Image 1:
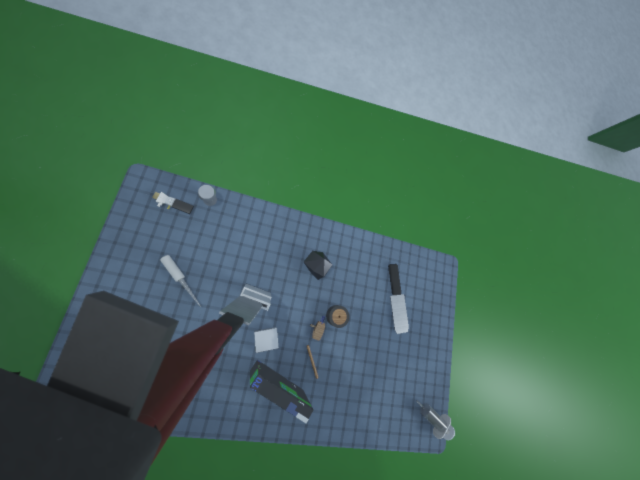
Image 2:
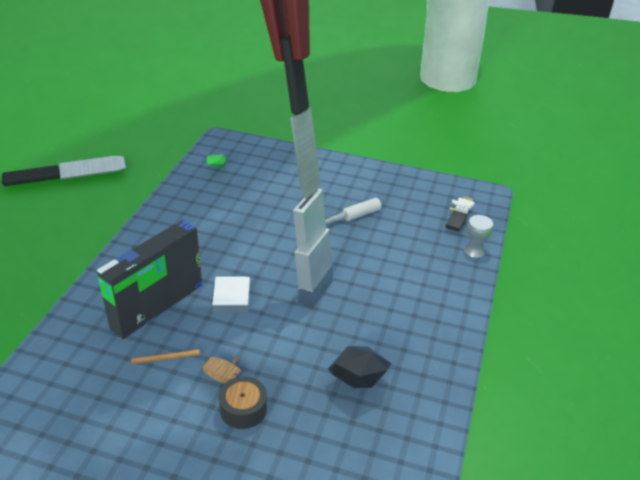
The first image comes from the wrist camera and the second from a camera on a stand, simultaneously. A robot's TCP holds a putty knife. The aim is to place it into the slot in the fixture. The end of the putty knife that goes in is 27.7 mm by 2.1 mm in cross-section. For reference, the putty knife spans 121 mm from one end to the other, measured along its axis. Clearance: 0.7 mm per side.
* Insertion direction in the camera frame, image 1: [-0.23, 0.06, 0.97]

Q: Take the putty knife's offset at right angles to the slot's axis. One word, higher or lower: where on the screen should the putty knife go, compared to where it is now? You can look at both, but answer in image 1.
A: lower

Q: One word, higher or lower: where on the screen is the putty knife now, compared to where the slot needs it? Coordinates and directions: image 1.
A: higher
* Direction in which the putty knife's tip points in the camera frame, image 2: [0.12, 0.90, 0.41]
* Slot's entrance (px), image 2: (308, 199)
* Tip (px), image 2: (312, 193)
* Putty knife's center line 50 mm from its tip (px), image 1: (239, 313)

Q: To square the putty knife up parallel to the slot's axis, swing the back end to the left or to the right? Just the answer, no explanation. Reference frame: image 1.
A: Right
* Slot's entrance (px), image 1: (255, 302)

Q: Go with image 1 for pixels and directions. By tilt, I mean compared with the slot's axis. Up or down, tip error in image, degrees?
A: Up 4°

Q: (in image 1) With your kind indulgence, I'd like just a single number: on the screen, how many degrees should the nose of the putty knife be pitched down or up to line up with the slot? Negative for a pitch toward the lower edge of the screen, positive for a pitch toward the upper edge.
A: -4°
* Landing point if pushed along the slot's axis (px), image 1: (252, 299)
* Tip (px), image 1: (252, 300)
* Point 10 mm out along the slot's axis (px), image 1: (255, 303)

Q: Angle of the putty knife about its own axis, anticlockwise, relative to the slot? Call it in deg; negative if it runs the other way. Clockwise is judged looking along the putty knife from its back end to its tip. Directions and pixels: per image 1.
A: 0
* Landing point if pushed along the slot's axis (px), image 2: (312, 197)
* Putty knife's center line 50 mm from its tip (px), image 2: (303, 131)

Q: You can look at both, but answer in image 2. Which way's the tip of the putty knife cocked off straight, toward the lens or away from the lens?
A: Toward

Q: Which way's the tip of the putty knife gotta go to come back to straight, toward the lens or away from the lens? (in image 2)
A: Away
